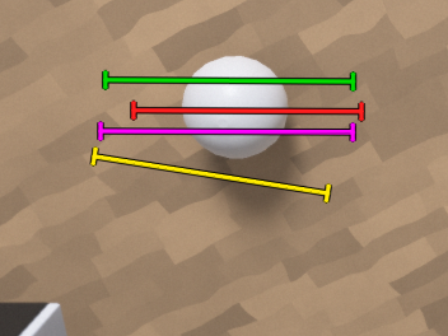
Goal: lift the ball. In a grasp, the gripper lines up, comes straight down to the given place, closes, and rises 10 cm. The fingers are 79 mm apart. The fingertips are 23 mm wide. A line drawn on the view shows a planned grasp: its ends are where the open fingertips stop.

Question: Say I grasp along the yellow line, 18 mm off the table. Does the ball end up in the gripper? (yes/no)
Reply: no
